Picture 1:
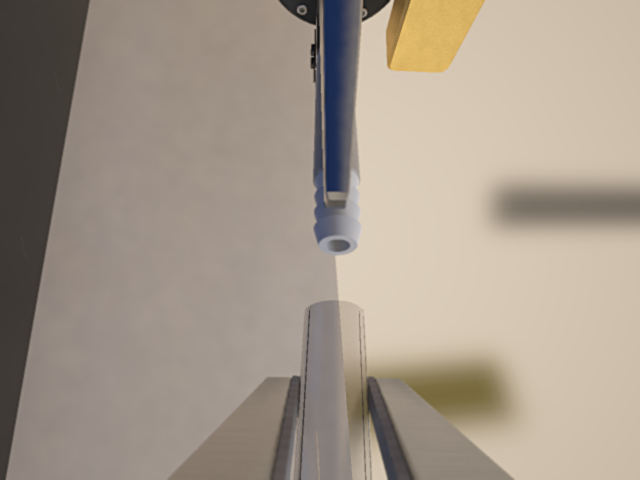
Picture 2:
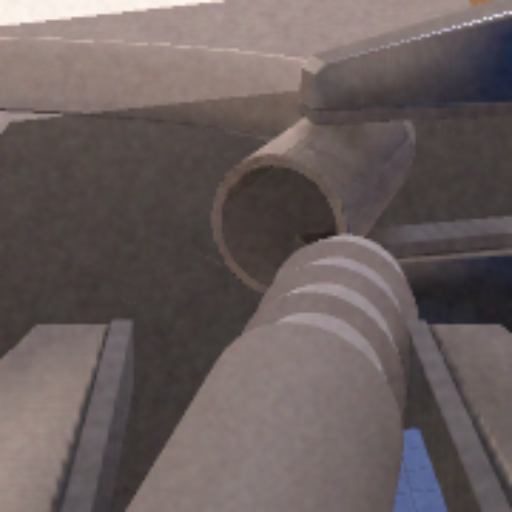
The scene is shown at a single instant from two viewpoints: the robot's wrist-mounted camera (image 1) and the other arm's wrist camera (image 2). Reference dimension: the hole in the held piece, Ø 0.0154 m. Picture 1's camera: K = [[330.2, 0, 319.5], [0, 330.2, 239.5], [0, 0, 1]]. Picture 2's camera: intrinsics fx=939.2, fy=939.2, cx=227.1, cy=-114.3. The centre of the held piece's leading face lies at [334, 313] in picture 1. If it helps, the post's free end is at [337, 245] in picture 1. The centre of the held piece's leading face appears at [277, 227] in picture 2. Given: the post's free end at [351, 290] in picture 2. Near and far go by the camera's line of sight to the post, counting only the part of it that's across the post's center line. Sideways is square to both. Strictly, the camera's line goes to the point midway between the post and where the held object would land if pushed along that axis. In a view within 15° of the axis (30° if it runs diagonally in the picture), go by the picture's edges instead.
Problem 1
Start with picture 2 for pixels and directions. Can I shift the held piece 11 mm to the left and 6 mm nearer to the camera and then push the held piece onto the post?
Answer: No. That move goes the wrong way. Tilt the held piece's rear end 5° to the left, pivoting on its leading end. Shift the held piece 11 mm to the right and 6 mm nearer to the camera. Then push it straight on.
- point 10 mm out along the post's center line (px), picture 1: [338, 276]
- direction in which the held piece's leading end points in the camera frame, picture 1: [0.03, -0.80, 0.60]
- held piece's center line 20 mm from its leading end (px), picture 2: [321, 184]
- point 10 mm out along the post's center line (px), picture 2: [365, 255]
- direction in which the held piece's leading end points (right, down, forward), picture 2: [-0.36, -0.03, -0.93]
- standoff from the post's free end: 17 mm
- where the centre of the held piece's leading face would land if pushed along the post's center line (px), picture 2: [242, 280]
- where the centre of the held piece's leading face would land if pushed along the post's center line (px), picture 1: [333, 264]
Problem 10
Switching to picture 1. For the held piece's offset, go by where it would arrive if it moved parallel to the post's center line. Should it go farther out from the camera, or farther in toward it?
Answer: Farther in toward the camera, 12 mm.
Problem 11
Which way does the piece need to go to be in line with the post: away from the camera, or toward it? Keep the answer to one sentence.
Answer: It needs to go toward the camera.
